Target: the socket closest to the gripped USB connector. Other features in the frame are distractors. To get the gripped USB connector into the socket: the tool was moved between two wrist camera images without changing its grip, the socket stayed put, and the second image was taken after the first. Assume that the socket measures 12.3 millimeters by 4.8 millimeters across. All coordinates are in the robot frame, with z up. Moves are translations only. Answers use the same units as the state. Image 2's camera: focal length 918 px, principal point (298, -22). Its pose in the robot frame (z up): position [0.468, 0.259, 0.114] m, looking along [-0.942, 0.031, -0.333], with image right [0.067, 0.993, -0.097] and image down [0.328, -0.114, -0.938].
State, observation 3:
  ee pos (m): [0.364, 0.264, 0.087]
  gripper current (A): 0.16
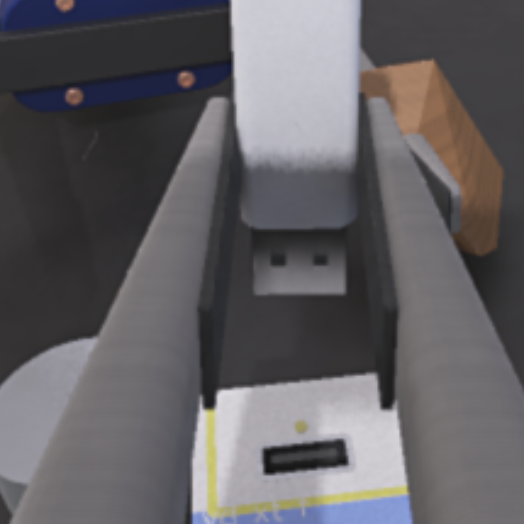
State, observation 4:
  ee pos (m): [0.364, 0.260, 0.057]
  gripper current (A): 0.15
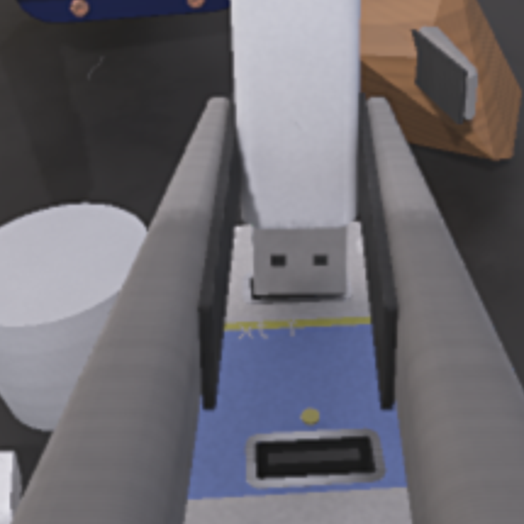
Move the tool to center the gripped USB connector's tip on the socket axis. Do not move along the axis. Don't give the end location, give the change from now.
[-0.001, 0.000, 0.000]
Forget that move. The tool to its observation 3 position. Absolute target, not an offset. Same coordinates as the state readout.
[0.364, 0.264, 0.087]
